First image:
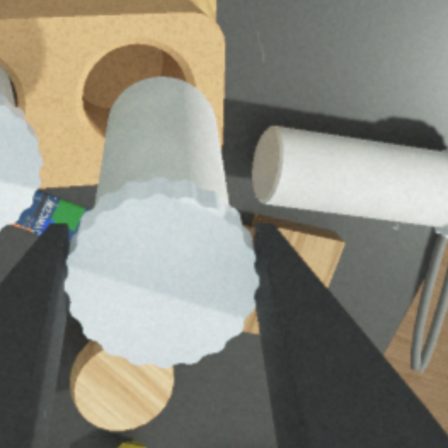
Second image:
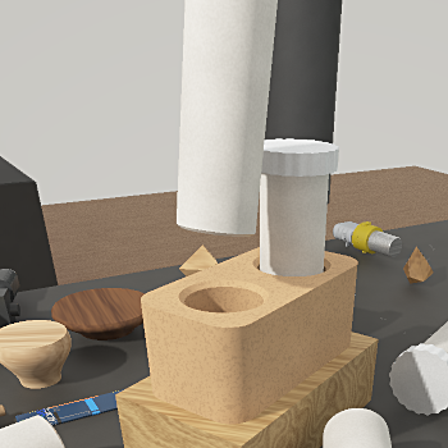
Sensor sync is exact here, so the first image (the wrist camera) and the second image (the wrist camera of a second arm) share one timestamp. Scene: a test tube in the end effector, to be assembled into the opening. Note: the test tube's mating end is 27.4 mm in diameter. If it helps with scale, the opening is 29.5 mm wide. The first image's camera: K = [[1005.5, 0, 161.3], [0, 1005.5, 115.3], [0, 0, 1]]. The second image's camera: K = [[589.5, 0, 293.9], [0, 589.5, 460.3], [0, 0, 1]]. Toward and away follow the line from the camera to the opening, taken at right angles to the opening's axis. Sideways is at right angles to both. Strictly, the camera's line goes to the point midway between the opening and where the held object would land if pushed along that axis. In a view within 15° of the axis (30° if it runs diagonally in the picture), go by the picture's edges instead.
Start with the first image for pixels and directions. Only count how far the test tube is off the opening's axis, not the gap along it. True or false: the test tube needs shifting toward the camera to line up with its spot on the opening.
True
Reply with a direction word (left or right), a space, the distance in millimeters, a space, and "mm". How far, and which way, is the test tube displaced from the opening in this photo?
right 1.6 mm
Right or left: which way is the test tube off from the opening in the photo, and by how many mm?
Right, 1.6 mm
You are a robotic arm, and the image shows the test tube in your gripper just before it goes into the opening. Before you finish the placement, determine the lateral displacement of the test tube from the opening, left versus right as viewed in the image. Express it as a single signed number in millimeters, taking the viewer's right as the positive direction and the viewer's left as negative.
+1.6 mm
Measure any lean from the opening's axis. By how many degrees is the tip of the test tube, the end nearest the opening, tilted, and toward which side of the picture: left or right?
10° to the right
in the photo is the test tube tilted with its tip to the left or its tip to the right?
right
